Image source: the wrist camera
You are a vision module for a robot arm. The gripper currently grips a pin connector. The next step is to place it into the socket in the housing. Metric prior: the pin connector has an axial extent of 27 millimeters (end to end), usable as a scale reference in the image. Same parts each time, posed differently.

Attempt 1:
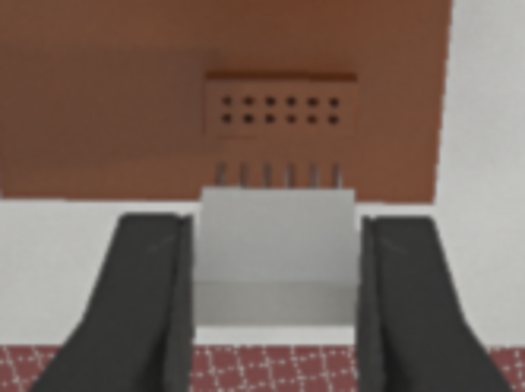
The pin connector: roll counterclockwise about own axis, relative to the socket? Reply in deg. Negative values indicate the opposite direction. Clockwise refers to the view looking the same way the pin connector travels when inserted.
0

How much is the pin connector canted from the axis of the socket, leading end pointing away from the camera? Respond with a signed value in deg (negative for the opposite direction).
0

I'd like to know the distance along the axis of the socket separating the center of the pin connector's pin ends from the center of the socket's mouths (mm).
16.4

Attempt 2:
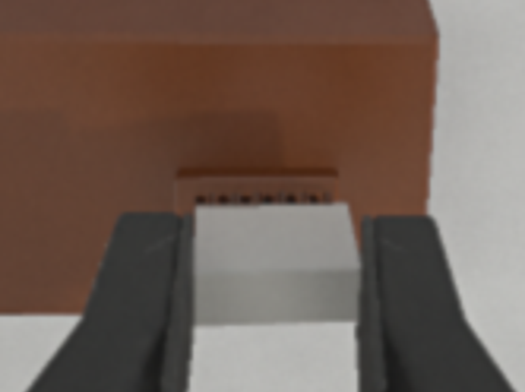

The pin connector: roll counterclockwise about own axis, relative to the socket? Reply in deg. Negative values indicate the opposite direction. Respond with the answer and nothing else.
0

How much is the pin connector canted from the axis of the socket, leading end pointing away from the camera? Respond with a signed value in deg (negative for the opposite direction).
+8

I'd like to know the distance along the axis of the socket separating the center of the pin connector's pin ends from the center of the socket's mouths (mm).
2.4

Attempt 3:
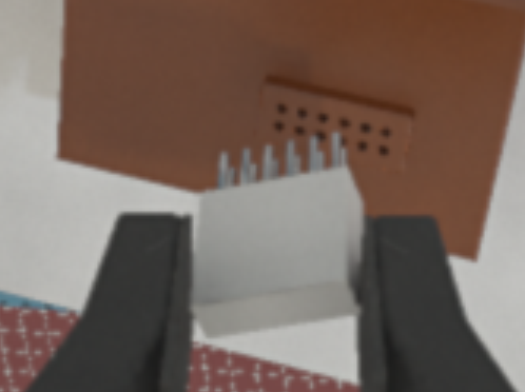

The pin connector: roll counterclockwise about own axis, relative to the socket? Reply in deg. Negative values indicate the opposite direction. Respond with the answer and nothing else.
+22

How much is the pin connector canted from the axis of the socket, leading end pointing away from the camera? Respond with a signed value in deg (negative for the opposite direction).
-10

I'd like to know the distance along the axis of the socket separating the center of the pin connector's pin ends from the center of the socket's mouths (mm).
14.5

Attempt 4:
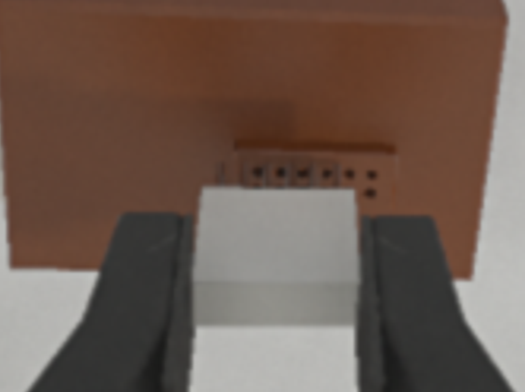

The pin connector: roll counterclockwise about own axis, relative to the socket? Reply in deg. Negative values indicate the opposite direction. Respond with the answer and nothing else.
+1

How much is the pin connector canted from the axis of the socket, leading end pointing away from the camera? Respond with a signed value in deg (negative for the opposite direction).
0

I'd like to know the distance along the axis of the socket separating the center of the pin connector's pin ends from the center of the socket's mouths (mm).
1.0
